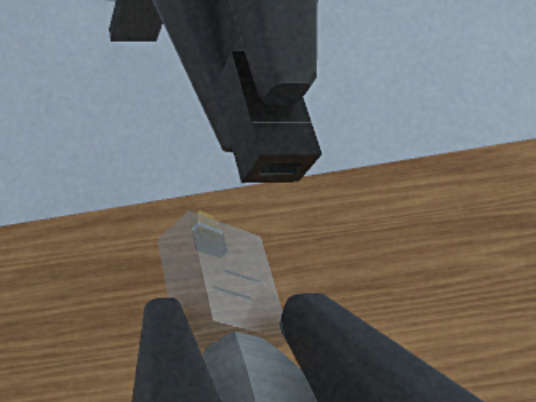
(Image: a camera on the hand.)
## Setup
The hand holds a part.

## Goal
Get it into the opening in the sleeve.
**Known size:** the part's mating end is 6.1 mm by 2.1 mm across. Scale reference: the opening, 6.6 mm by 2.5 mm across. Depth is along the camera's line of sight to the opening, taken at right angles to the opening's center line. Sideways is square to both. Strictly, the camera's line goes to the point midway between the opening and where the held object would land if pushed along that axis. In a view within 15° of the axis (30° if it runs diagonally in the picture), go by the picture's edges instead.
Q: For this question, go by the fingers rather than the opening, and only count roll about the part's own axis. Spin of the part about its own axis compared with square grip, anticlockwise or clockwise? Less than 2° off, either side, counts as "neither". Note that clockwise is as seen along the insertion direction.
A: clockwise
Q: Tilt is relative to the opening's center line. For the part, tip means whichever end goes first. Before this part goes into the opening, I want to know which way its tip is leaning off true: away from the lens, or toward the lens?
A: Away from the lens
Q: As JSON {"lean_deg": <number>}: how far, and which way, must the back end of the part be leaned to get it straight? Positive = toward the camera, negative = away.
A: {"lean_deg": -7}
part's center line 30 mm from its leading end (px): (236, 352)
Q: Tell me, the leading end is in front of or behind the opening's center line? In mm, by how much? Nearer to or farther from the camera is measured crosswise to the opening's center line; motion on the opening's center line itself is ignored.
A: behind, 2.7 mm
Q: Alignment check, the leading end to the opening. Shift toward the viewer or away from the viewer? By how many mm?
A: toward, 2.7 mm
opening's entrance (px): (280, 169)
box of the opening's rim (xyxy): [259, 163, 302, 174]
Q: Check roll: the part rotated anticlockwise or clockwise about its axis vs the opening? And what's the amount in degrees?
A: clockwise, 22°
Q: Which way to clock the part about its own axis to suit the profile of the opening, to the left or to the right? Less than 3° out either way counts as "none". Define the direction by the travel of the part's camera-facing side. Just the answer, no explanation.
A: left
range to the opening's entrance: 10.3 cm
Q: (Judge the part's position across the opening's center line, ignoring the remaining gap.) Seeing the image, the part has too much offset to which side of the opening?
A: The left
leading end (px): (203, 214)
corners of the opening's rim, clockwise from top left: (266, 164), (302, 163), (294, 173), (259, 174)
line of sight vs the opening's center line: 56°
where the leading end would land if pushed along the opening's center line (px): (201, 206)
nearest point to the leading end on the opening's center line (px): (283, 178)
